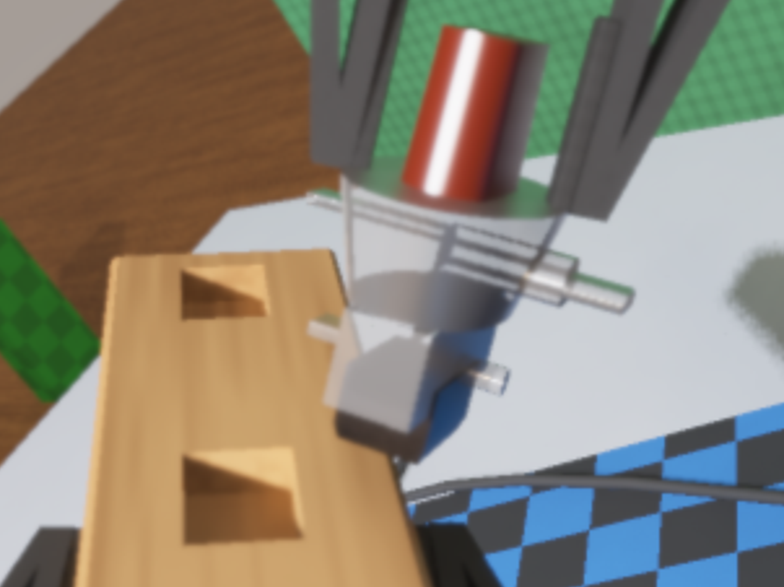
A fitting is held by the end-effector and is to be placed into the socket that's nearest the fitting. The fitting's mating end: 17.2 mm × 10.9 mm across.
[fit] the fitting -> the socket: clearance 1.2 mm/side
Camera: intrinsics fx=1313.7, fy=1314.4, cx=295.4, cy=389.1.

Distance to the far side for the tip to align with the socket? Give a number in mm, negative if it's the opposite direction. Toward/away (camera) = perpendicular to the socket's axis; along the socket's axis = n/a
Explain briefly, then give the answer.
Tip at [398, 434], socket at [240, 493]
Gap along the axis ≈ 4.5 mm
Pushed straight in, it lands at [397, 467]
Its miss has a component of 26.0 px to the far side
Scale that way ≈ 4.55 px/mm
Offset = 26.0 / 4.55 = 5.7 mm
So: -5.7

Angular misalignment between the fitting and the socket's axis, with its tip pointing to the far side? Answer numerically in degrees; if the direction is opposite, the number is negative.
-10

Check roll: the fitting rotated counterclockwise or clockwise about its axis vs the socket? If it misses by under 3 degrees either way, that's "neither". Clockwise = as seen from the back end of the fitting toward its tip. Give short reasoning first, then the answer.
Across its tip, its midline runs from [360, 421] to [437, 447]
Matched to the socket, that would run from [358, 428] to [438, 440]
So it's rolled about 29° clockwise
So: clockwise

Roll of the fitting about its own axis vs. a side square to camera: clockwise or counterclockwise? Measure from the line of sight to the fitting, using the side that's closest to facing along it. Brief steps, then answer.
Across its tip, its midline runs from [360, 421] to [437, 447]
Square to the camera, that would run from [358, 424] to [439, 444]
So it's rolled about 14° clockwise
So: clockwise

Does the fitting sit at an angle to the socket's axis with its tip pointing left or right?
left

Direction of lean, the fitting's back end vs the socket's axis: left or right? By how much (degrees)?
12 degrees right

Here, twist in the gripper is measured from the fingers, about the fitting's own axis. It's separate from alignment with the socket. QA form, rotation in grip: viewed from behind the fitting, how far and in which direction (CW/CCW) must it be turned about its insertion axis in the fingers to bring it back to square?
25° CCW

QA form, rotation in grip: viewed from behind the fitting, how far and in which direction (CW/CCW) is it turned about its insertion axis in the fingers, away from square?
25° CW
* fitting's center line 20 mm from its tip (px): [439, 271]
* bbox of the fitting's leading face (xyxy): [337, 406, 456, 465]
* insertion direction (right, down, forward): [0.01, 0.88, 0.47]
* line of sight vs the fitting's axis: 71 degrees
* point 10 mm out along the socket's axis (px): [237, 418]
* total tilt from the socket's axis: 15 degrees
